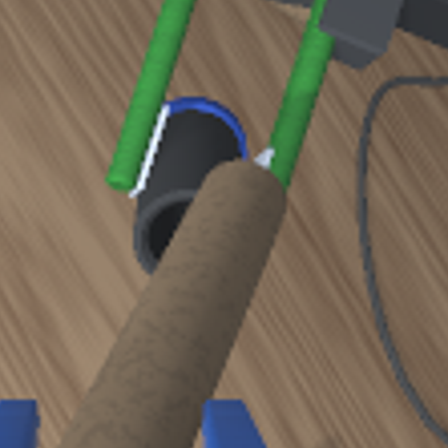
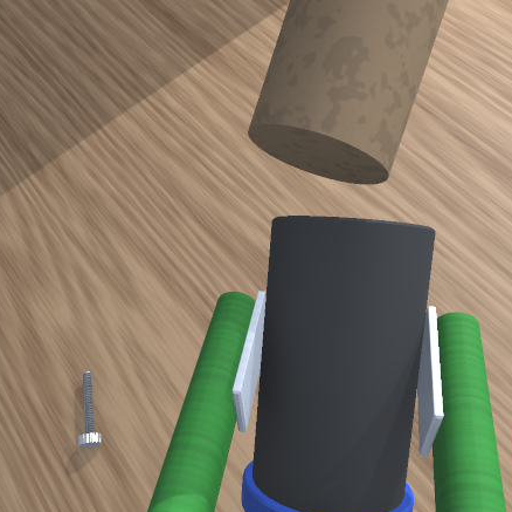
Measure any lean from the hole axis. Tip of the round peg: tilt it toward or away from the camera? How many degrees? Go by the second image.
Away, 5°
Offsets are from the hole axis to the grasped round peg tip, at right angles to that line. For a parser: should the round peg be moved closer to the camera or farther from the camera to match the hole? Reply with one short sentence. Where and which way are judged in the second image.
It should be moved farther from the camera.
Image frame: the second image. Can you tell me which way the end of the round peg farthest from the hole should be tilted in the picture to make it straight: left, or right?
Left
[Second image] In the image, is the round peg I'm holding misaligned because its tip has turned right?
No
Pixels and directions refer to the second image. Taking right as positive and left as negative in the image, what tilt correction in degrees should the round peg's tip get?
13°
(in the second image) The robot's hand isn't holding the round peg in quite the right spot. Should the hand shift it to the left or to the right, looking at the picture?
It should shift it to the right.
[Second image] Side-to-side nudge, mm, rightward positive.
5.5 mm
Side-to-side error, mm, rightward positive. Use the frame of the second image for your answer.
-5.5 mm
